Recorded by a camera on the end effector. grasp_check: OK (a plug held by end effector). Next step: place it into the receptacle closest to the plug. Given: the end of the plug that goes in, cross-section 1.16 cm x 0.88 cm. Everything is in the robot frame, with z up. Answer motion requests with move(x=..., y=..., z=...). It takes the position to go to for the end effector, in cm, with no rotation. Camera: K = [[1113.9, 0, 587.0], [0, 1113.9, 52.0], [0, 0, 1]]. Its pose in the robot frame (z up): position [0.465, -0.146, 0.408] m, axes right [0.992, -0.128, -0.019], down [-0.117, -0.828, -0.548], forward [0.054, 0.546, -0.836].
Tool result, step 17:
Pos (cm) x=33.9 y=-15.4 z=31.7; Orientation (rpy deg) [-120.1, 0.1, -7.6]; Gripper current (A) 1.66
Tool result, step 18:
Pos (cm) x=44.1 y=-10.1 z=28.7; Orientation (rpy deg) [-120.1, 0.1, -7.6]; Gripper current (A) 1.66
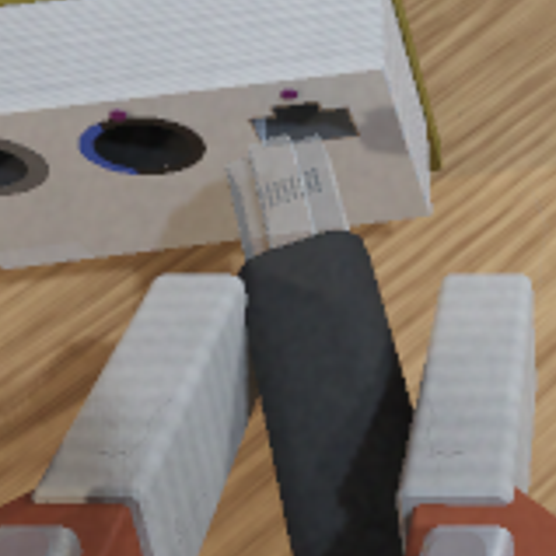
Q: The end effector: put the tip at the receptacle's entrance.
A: move(x=44.3, y=-9.4, z=28.3)
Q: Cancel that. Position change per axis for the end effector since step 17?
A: x=10.2 y=5.3 z=-3.0
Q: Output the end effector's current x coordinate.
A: 44.1 cm
